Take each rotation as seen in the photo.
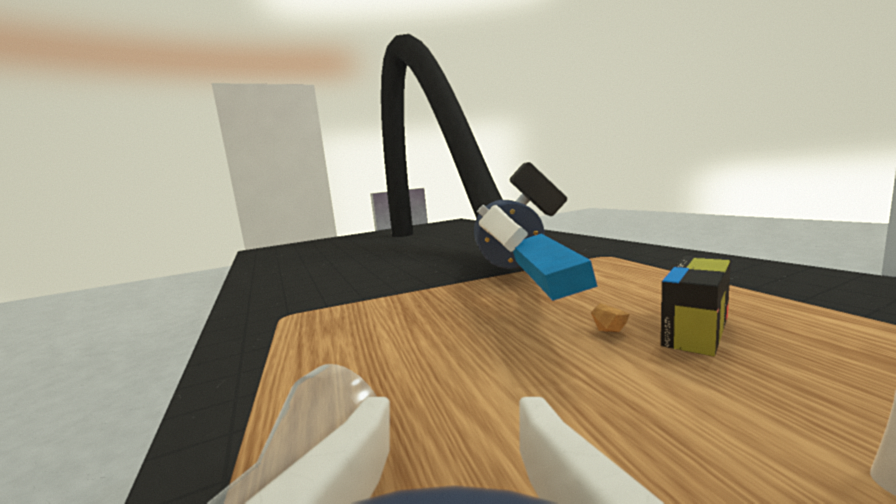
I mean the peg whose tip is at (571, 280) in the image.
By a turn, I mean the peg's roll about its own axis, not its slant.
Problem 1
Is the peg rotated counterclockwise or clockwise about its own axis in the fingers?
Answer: Clockwise

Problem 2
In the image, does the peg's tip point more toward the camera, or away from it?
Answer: Toward
